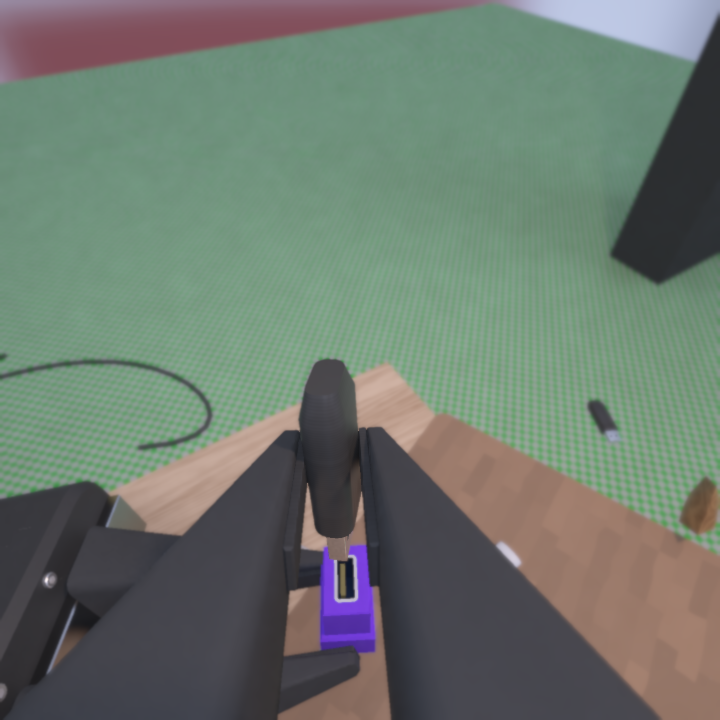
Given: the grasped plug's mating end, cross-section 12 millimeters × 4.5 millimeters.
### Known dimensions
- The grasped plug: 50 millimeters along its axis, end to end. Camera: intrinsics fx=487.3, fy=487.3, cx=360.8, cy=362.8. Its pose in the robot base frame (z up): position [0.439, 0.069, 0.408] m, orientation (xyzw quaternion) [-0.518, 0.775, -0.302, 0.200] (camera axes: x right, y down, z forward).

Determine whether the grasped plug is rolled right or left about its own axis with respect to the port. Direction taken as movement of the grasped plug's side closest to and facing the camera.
Left

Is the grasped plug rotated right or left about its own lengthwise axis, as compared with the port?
Left

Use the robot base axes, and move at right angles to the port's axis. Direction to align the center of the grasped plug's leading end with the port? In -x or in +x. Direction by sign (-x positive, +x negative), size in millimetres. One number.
-4

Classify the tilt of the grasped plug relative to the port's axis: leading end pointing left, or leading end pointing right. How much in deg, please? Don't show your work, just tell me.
Right, 2 degrees

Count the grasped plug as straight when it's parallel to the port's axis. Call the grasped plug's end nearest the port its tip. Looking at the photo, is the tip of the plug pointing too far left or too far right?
It's pointing too far right.

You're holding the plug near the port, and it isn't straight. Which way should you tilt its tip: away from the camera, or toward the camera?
away

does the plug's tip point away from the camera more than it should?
no

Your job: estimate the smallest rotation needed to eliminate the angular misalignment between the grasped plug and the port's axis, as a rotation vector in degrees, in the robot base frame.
[0, -6, 0]

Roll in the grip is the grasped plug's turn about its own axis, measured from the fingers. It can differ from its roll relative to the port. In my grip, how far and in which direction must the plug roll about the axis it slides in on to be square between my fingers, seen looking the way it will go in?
12° counterclockwise

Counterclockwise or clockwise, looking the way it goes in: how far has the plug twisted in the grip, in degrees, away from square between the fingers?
clockwise, 12 degrees

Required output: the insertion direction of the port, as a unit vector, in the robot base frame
[-0.14, 0.05, -0.99]

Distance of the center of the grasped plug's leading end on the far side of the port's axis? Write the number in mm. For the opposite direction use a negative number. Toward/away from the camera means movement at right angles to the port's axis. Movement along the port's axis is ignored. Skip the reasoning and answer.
-5

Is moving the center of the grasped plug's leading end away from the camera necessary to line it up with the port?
Yes

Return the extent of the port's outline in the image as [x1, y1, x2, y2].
[337, 557, 355, 599]

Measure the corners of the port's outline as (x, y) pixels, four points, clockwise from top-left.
(337, 558), (353, 557), (355, 598), (337, 599)

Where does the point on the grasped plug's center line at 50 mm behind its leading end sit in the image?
(325, 376)

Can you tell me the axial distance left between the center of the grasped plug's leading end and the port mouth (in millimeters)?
29 mm

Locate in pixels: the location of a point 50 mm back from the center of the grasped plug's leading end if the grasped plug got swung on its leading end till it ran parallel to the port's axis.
(335, 391)

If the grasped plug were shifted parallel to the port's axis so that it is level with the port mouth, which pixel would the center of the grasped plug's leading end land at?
(345, 594)
